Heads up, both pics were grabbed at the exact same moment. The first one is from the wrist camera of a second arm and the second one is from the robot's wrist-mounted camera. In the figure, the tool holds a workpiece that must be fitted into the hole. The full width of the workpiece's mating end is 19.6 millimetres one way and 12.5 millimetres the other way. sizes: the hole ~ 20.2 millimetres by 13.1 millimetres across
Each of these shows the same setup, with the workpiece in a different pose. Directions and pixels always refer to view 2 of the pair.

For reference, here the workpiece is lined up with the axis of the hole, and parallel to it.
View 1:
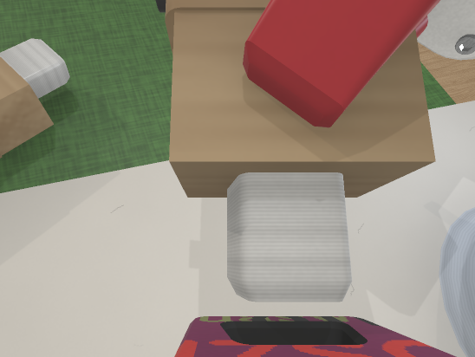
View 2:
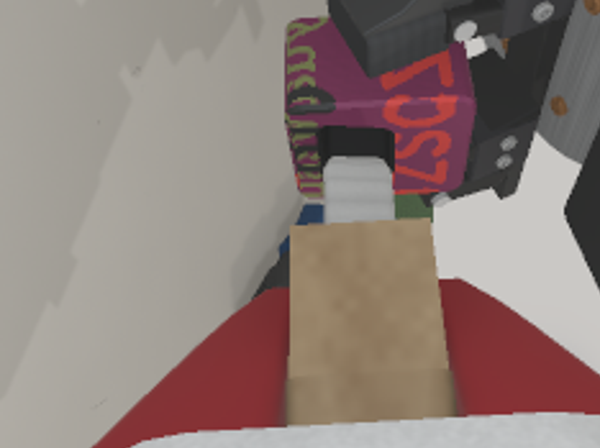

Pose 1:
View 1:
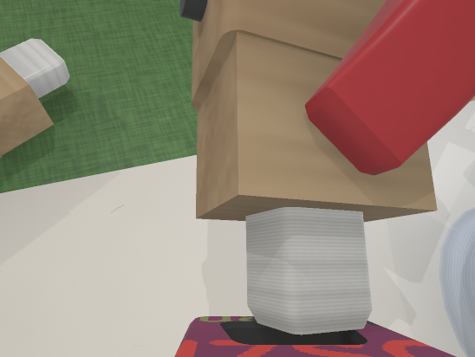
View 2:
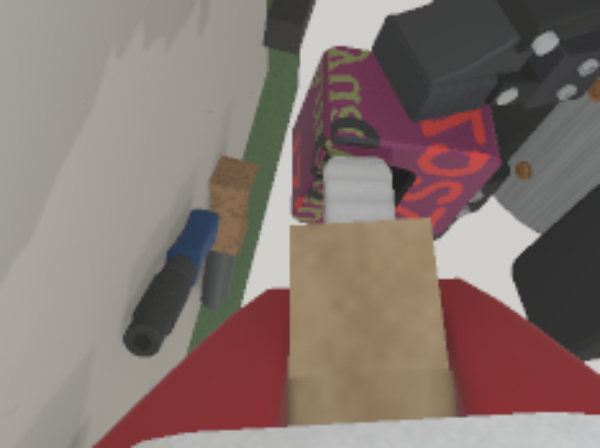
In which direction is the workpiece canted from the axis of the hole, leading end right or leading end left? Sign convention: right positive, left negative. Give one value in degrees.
0.0
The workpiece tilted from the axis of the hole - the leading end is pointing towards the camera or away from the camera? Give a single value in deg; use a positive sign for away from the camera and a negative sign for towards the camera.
0.0
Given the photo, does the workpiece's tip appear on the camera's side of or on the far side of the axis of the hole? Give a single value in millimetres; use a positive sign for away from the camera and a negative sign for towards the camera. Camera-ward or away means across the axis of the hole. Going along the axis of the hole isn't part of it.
-6
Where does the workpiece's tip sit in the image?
(358, 178)
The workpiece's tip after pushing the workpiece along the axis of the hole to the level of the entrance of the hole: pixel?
(358, 177)
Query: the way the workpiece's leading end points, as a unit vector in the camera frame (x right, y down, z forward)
[-0.05, -0.81, 0.58]
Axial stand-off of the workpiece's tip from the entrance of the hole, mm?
0 mm

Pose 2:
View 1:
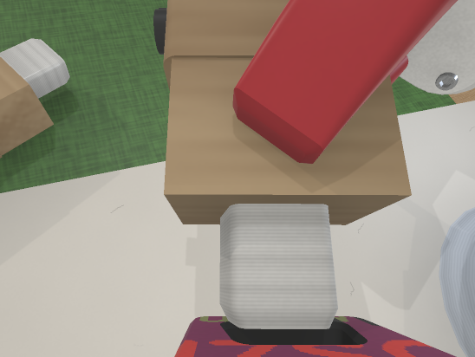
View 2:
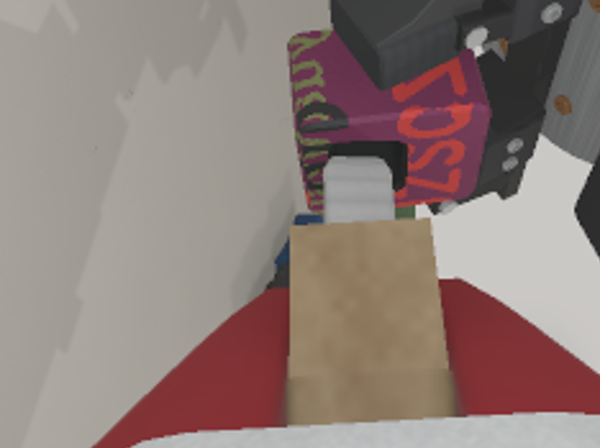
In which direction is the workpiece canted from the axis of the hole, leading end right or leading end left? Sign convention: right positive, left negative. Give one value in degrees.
+4.2
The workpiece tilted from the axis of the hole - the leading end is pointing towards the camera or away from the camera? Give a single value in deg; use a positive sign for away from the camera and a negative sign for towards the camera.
+0.4
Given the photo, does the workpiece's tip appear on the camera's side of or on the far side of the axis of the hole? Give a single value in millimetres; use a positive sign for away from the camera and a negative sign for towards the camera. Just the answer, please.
+1
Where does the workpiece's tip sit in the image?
(358, 178)
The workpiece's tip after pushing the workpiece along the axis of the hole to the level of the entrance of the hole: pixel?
(357, 176)
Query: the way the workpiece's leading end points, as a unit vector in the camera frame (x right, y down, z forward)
[-0.05, -0.81, 0.58]
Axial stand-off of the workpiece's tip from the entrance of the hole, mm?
1 mm

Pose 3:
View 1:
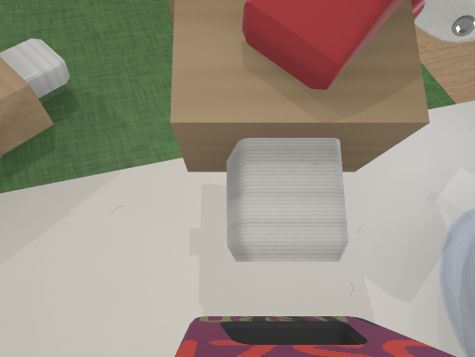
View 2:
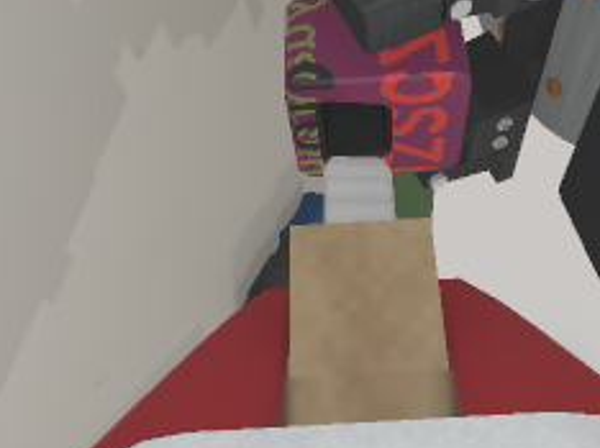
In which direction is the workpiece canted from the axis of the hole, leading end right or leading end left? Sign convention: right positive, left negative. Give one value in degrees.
0.0
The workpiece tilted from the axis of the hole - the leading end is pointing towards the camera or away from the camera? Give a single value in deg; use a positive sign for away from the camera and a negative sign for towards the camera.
0.0
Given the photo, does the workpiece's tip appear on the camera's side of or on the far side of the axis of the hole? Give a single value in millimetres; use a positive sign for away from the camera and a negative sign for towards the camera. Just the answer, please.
0
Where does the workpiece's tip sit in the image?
(358, 178)
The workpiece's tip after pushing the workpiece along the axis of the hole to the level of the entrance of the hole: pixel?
(355, 133)
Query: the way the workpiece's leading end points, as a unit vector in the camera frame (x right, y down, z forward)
[-0.05, -0.81, 0.58]
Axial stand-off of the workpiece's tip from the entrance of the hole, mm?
11 mm

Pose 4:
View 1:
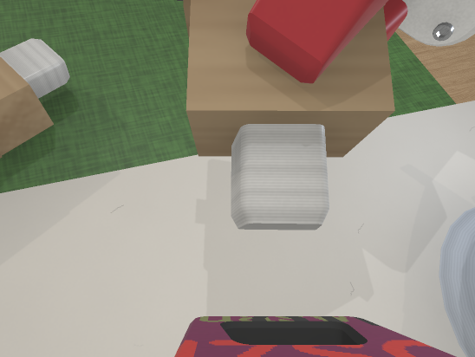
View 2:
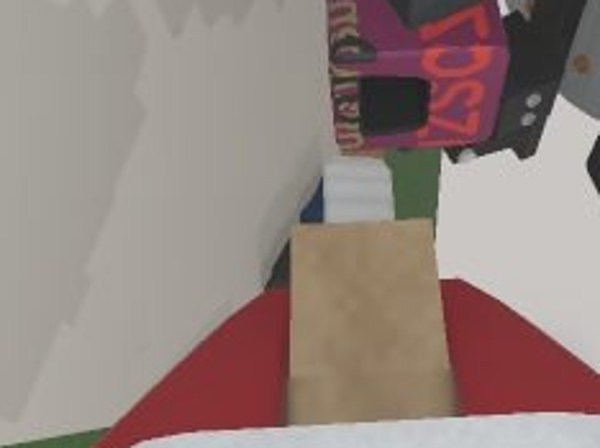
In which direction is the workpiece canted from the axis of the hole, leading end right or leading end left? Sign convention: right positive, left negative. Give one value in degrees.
-0.1
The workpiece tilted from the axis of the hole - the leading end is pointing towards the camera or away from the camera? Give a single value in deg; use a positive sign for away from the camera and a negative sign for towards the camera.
+0.9
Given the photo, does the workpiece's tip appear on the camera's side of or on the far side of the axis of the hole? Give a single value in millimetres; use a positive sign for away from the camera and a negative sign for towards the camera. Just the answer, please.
-1
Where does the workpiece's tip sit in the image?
(356, 178)
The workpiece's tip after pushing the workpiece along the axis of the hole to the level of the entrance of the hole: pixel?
(352, 106)
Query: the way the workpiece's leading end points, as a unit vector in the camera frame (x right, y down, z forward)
[-0.05, -0.81, 0.58]
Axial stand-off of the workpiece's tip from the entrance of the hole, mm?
17 mm

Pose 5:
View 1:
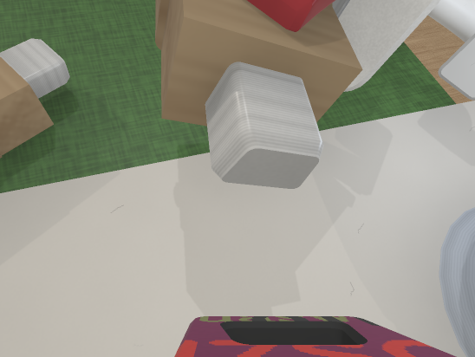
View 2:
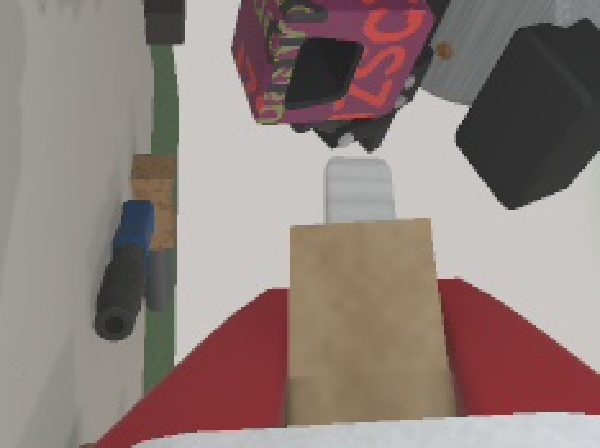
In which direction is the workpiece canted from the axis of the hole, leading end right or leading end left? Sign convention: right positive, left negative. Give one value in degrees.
+16.6
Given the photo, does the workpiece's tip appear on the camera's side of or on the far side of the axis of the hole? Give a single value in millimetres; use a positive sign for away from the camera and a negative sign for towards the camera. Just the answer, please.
+1
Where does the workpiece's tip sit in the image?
(358, 178)
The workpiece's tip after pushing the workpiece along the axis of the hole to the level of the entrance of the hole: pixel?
(317, 79)
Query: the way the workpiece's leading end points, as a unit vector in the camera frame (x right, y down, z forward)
[-0.05, -0.81, 0.58]
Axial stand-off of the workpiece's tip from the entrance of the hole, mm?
27 mm
